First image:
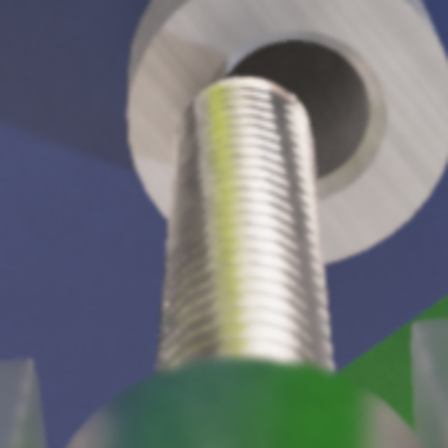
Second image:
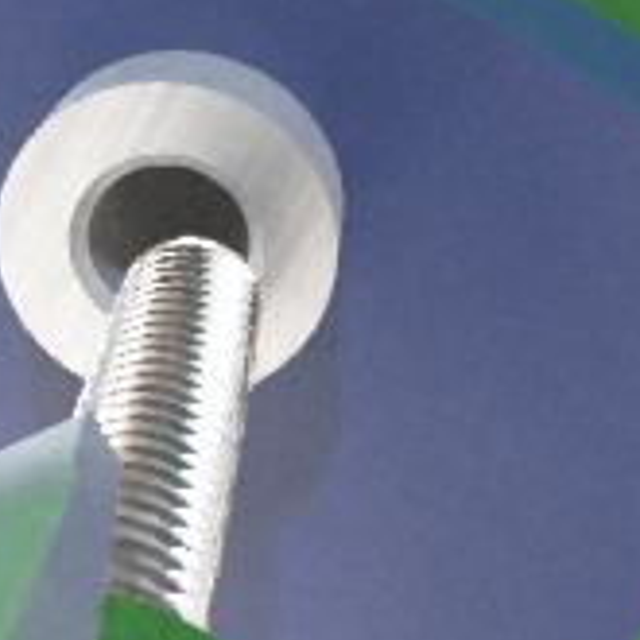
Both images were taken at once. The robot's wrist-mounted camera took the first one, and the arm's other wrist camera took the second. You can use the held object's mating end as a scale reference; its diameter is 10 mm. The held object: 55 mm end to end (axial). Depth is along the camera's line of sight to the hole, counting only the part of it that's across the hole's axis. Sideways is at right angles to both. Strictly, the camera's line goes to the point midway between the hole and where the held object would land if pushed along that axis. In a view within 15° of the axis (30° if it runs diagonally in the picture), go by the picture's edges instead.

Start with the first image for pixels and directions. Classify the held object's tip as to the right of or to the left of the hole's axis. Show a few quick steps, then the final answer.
Tip at (244, 137), hole at (293, 119)
Gap along the axis ≈ 1.7 mm
Pushed straight in, it lands at (243, 128)
Its miss has a component of 51.6 px to the left
Scale that way ≈ 13.68 px/mm
Offset = 51.6 / 13.68 = 3.8 mm
=> Left
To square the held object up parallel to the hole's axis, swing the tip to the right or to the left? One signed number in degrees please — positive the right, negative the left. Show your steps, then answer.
Tip at (244, 137)
30 mm back along its center line: (244, 359)
If it were straight, that would be at (271, 357)
The difference has a component of 27.6 px to the left
At about 17.98 px/mm, that's 27.6 / 17.98 = 1.5 mm
Its back end leans asin(1.5 / 30) = 3° that way, so its tip points to the right
=> -3
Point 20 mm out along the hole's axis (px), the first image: (319, 247)
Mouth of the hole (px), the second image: (166, 247)
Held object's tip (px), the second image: (192, 298)
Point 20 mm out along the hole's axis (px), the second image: (111, 374)
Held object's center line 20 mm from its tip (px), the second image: (152, 452)
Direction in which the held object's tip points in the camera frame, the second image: [-0.01, -0.34, 0.94]
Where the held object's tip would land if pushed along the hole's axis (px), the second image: (196, 289)
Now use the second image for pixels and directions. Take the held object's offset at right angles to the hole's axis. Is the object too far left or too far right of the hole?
right
